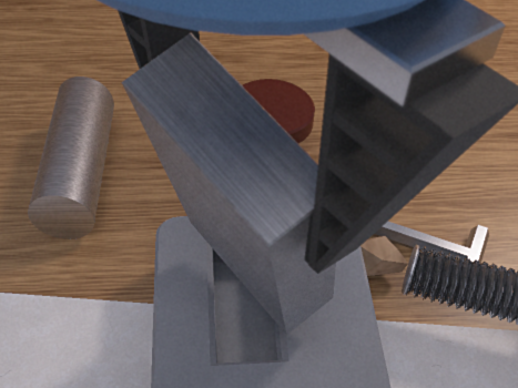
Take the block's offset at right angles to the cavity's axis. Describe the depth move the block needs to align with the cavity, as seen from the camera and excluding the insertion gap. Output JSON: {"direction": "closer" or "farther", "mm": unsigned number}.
{"direction": "closer", "mm": 3.4}
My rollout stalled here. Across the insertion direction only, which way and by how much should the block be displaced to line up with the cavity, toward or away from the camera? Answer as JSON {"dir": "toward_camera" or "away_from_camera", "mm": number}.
{"dir": "toward_camera", "mm": 3.4}
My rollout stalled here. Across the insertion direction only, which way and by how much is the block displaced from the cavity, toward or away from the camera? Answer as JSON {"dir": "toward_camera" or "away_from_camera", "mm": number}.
{"dir": "away_from_camera", "mm": 3.4}
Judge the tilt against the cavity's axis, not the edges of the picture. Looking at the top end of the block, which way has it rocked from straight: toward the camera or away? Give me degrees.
Toward the camera, 18°
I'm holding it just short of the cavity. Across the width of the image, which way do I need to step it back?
To the left.
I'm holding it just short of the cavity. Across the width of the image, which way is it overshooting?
To the right.
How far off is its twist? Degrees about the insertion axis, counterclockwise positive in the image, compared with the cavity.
+34
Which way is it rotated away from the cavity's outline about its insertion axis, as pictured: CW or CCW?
CCW
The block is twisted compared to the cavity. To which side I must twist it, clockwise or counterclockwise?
Clockwise
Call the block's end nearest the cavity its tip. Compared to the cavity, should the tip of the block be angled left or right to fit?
Left.
